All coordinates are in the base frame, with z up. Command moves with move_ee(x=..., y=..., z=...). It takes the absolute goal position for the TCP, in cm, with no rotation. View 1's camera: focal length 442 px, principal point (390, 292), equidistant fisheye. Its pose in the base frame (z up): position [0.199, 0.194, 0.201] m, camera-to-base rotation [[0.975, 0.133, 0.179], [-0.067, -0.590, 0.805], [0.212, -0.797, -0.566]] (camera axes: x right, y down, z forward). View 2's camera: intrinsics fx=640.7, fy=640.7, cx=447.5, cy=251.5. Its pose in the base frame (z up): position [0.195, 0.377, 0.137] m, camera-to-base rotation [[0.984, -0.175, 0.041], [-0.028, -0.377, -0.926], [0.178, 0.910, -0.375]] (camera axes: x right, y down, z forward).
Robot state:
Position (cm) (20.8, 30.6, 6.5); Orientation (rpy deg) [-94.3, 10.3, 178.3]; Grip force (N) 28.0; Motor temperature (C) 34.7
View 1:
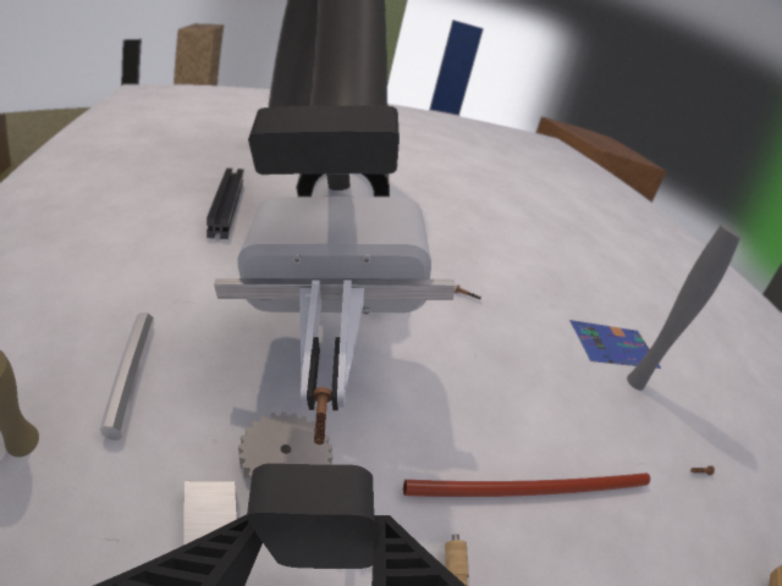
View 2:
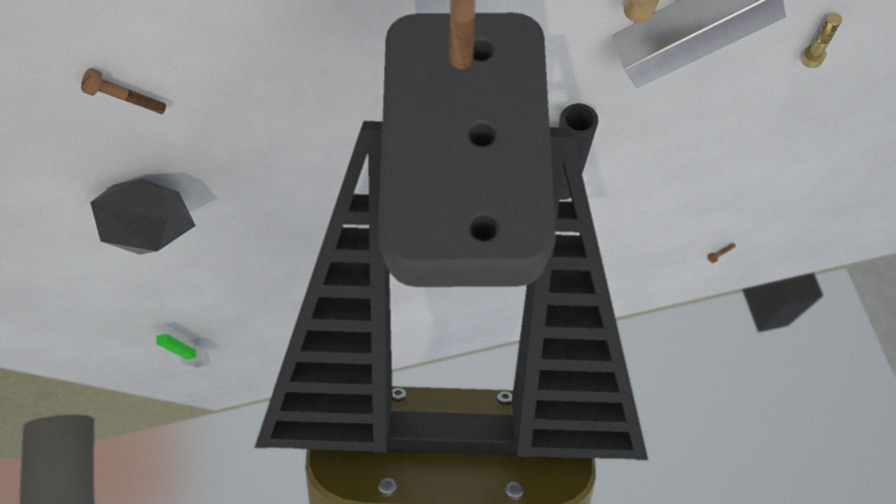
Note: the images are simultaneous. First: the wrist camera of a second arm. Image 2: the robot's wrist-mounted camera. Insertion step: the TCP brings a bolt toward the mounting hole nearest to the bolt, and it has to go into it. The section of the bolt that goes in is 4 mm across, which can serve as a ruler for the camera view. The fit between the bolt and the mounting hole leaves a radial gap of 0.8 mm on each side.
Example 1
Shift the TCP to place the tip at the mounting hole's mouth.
move_ee(x=21.2, y=28.2, z=6.5)
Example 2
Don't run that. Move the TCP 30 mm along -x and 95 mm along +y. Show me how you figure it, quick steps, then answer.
Now at (20.8, 30.6, 6.5)
Move by (-3.0, 9.5, 0.0)
x: 20.8 - 3.0 = 17.8
y: 30.6 + 9.5 = 40.1
z: 6.5 + 0.0 = 6.5
Answer: move_ee(x=17.8, y=40.1, z=6.5)
